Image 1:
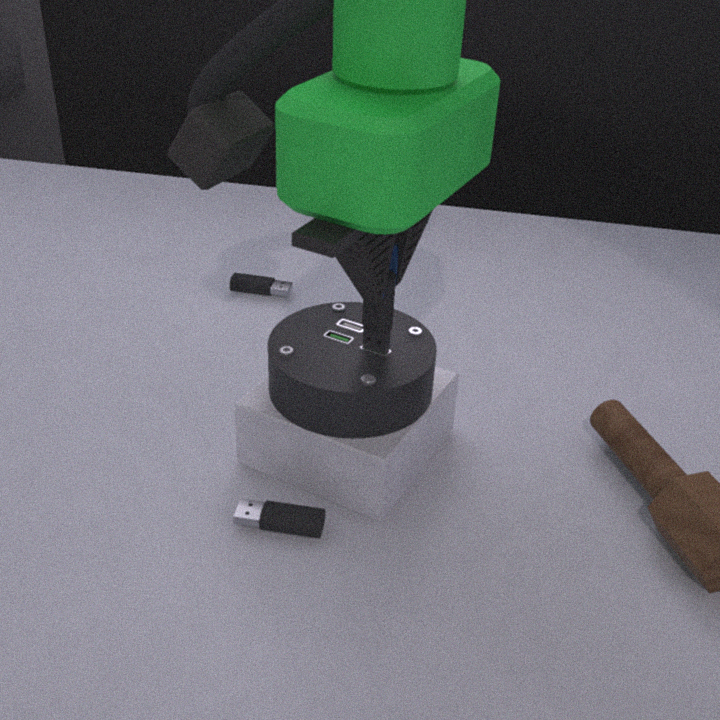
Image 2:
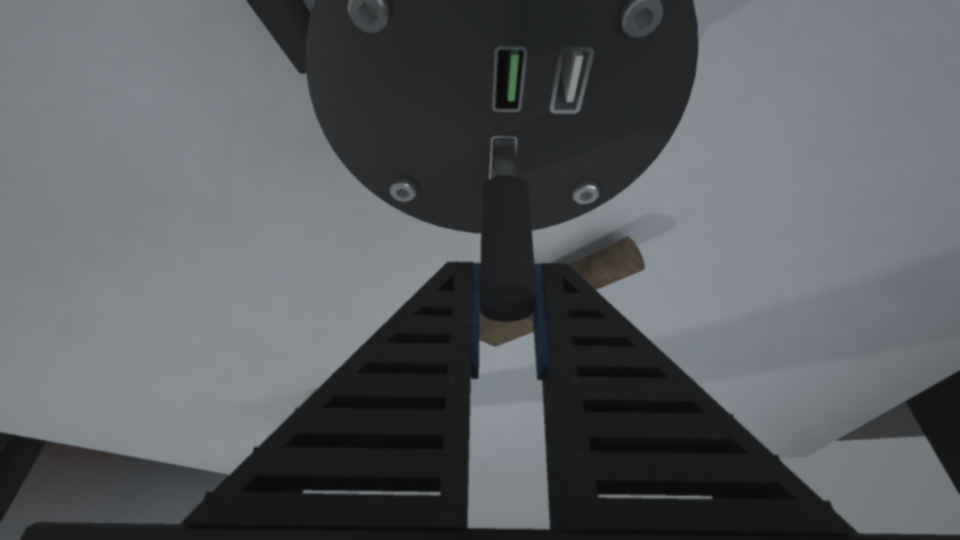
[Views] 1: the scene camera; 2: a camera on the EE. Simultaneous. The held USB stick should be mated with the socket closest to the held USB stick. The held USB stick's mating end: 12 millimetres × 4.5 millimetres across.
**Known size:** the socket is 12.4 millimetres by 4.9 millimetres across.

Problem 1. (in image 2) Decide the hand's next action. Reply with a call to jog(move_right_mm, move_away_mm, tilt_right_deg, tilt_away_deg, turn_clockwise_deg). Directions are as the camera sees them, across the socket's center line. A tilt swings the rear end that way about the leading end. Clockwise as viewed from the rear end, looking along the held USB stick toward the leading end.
jog(-0.2, 0.0, 0, 0, 0)
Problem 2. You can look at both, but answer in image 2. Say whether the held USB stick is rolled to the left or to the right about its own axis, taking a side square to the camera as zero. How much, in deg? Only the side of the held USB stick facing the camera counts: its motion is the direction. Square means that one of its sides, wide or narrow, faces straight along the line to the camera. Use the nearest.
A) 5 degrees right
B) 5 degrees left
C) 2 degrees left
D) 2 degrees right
A
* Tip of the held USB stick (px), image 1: (375, 348)
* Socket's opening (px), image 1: (375, 349)
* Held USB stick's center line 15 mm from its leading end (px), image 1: (377, 320)
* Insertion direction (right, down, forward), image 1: [-0.04, 0.83, 0.55]
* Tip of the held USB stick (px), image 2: (503, 160)
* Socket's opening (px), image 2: (502, 160)
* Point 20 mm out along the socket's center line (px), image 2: (505, 224)
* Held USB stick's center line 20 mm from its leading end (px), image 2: (505, 225)
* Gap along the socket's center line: 0 mm
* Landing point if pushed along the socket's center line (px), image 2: (503, 160)
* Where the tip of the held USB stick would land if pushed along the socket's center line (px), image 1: (375, 348)
